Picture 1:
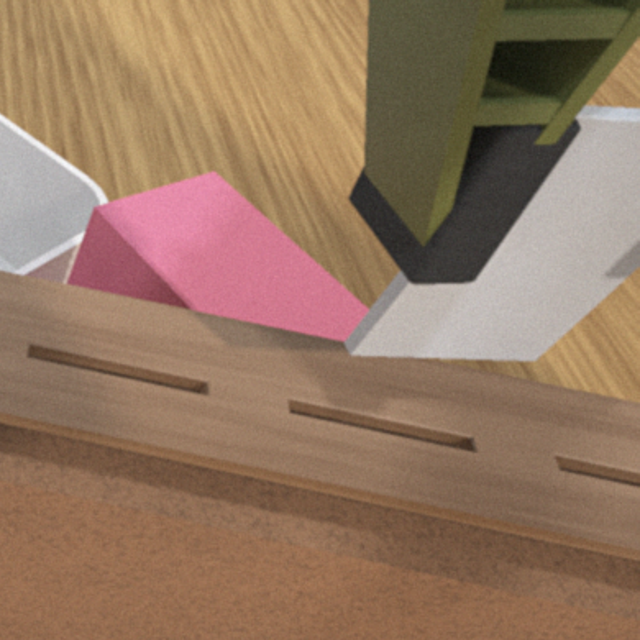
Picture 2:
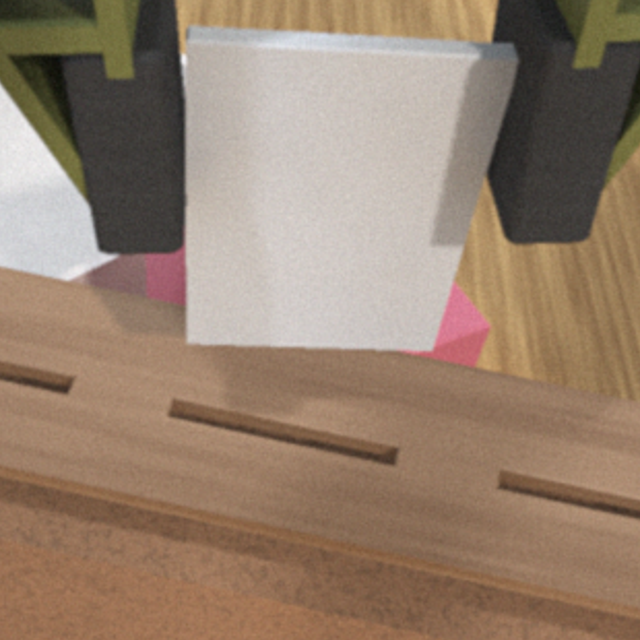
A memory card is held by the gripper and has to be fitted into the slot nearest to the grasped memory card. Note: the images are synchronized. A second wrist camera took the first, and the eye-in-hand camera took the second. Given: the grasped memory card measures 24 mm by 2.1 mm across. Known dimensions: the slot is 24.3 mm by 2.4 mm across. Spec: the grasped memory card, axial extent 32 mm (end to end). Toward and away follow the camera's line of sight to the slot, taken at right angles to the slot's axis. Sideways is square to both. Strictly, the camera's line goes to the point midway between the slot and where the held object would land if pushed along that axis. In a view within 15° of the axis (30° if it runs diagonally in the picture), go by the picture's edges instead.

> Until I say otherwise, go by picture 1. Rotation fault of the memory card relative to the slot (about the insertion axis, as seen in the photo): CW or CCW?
CCW
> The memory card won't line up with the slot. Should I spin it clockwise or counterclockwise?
Spin it 13° clockwise.
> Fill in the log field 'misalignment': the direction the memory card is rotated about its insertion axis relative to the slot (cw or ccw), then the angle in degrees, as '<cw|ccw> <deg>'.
ccw 13
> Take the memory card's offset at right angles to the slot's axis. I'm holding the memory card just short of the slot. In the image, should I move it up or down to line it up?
down
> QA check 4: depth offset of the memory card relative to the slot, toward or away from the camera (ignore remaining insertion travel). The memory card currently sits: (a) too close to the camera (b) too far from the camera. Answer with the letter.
b
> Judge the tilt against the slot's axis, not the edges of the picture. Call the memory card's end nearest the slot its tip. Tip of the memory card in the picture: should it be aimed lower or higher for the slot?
higher
